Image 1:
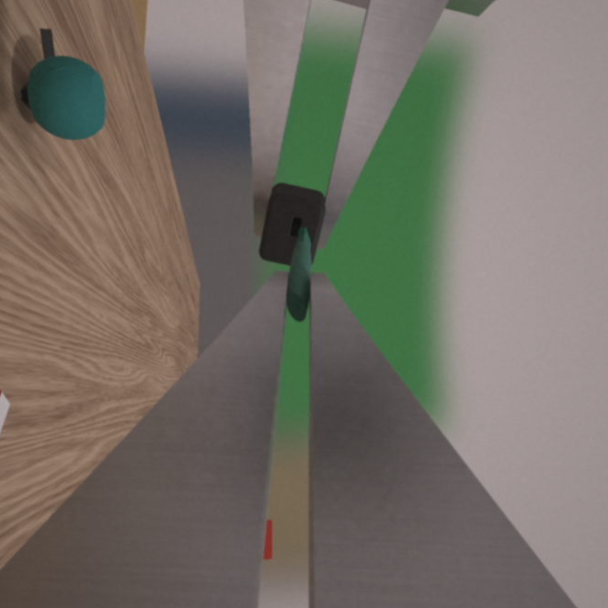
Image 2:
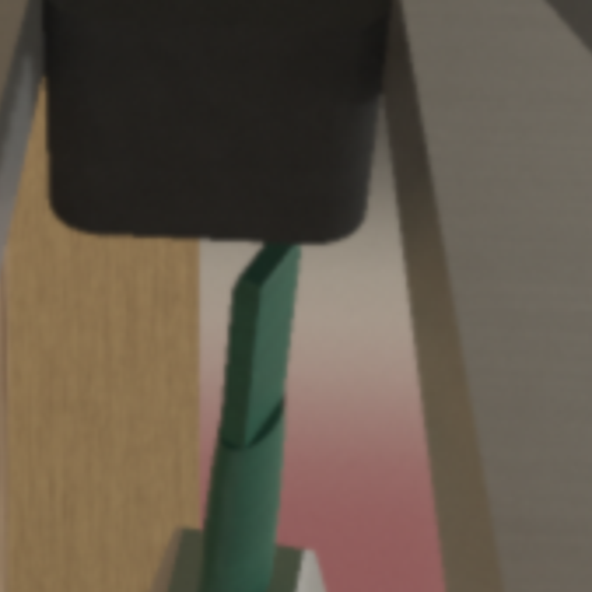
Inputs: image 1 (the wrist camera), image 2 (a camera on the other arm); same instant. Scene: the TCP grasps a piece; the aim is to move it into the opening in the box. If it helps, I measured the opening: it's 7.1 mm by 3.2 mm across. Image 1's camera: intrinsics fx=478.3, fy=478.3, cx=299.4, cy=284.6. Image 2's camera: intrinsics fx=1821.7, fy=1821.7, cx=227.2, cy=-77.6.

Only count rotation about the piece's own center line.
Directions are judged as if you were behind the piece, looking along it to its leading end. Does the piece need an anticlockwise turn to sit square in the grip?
no

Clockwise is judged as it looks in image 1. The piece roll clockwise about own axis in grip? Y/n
no

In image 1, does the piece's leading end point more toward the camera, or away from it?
away

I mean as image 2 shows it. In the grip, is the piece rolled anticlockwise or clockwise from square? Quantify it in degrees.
20 degrees clockwise
